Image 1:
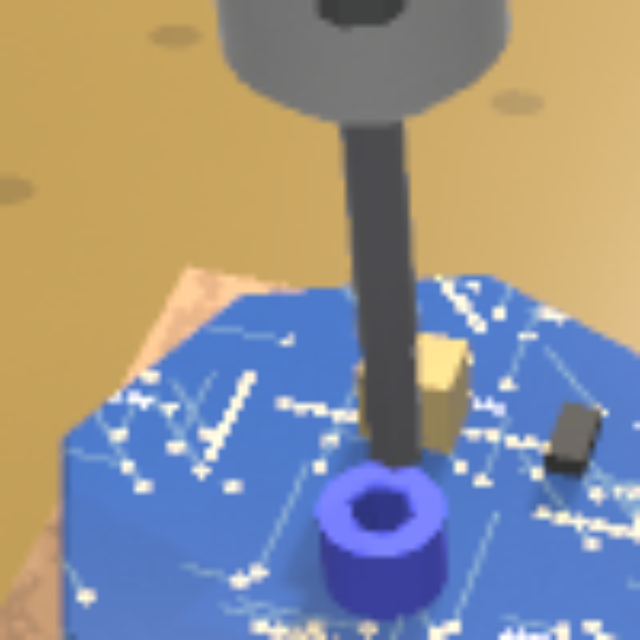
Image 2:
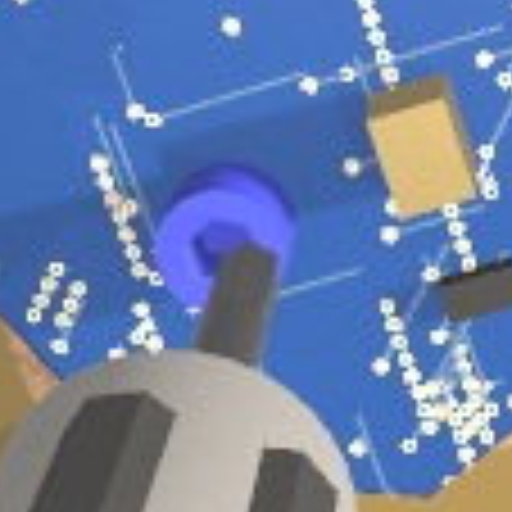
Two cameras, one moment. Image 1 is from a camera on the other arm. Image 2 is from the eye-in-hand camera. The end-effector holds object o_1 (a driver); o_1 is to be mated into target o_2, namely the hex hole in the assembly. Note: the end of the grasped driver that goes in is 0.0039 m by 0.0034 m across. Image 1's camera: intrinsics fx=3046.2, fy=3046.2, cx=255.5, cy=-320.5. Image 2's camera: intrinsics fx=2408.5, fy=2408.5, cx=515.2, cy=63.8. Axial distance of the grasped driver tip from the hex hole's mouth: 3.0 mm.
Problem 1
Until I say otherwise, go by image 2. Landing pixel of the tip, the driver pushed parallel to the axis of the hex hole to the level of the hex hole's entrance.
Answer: [256, 251]
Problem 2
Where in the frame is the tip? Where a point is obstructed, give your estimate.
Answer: [251, 268]
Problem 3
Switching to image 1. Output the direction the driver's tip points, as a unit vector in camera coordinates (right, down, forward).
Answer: [0.08, 0.86, 0.50]
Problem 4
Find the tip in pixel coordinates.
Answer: [396, 453]
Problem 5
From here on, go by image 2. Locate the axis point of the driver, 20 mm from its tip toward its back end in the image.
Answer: [211, 400]
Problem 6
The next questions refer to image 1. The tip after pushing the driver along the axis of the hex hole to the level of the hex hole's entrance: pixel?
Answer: [398, 486]
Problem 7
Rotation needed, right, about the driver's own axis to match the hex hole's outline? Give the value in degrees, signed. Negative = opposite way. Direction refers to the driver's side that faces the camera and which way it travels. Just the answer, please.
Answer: 18
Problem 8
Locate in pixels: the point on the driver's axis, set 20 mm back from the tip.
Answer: [378, 211]
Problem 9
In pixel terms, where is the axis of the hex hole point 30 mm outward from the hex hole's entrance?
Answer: [358, 142]
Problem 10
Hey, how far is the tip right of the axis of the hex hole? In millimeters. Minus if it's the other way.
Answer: 1.2
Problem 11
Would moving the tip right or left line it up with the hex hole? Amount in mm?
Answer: 1.2 mm left
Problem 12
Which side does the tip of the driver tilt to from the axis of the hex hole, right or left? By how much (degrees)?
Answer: 1 degree right
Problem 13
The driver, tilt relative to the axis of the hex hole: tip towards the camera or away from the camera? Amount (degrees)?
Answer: 0 degrees
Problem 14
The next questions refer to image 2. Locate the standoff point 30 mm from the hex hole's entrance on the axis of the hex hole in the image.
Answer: [151, 466]
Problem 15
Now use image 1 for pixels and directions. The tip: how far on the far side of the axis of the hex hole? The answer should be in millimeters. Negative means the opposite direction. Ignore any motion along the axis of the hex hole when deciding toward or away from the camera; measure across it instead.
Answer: 1.8
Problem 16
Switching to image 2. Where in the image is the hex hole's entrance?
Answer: [220, 253]
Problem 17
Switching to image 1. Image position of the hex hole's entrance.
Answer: [381, 508]
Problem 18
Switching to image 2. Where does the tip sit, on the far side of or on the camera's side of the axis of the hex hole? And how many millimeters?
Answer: 0.8 mm to the camera's side
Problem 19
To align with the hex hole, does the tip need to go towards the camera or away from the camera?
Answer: Away
